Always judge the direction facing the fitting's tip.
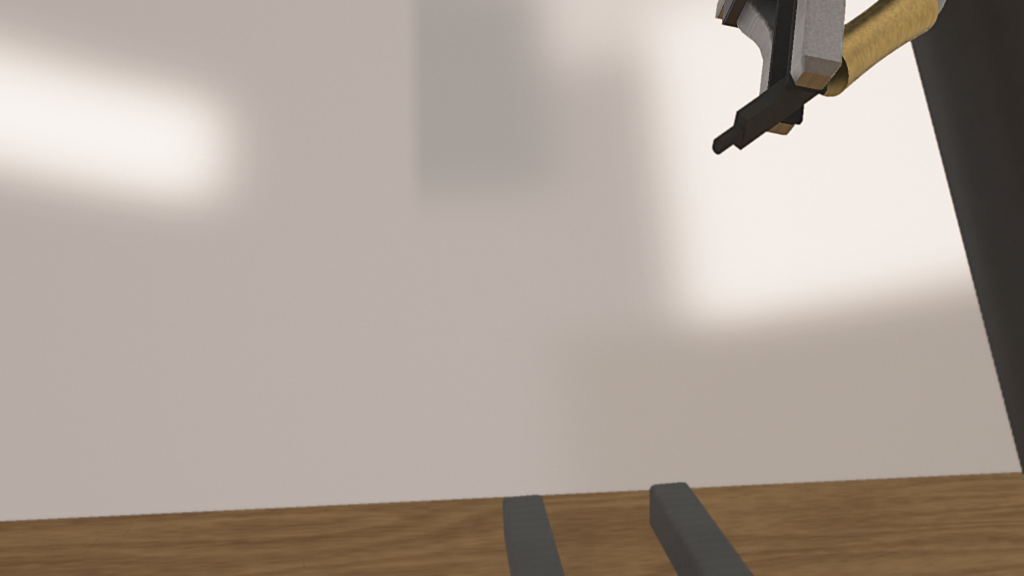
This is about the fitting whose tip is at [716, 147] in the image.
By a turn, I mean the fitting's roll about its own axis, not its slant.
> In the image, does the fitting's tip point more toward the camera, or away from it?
toward
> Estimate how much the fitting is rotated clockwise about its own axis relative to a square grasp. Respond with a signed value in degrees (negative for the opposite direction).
-14
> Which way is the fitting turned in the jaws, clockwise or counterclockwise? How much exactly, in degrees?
counterclockwise, 14 degrees
